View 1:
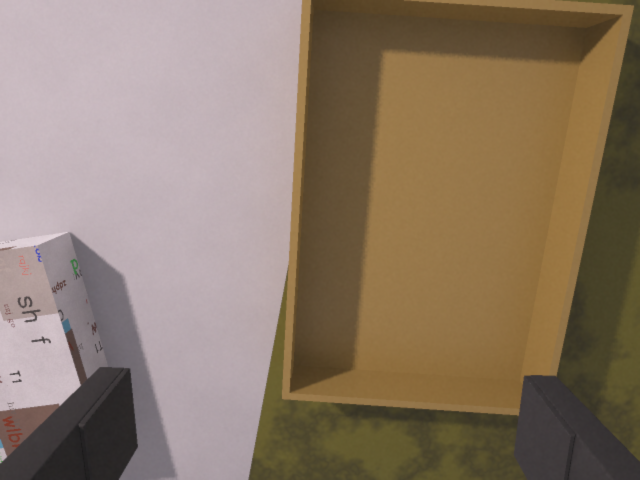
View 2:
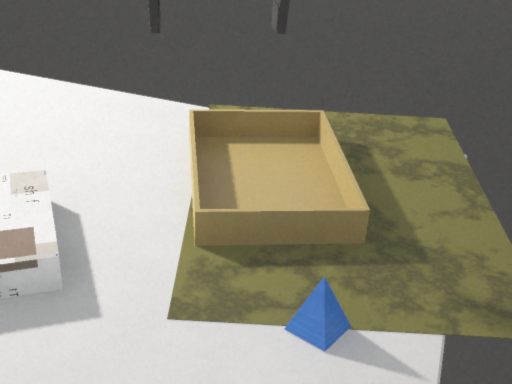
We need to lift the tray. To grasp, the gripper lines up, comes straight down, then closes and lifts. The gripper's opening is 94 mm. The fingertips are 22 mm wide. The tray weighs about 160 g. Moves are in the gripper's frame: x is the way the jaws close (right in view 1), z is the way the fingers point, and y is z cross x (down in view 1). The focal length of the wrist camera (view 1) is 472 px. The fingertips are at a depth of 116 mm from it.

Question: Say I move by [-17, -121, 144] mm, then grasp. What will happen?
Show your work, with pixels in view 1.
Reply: Open fingertips: [198, 8] and [394, 9]
Their height above the table: 16 mm
Way in: a finger hits the tray at [399, 0].
Answer: A finger hits the tray on the way in.

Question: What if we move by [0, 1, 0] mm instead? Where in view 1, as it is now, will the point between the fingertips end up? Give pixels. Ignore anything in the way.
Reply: [325, 416]

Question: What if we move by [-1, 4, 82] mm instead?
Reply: [323, 302]

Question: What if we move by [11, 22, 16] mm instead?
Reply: [362, 446]

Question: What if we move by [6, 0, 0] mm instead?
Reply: [351, 412]

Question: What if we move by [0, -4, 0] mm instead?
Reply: [325, 398]

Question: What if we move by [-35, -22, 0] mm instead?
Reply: [177, 326]

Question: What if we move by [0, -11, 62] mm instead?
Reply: [327, 284]

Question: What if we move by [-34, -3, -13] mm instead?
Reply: [170, 432]
